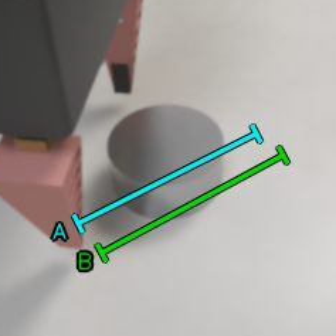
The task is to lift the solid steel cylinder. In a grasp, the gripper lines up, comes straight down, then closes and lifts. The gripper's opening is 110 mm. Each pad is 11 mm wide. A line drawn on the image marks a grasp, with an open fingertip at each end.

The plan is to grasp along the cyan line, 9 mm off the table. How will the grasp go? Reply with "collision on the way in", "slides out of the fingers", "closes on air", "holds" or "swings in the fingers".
holds
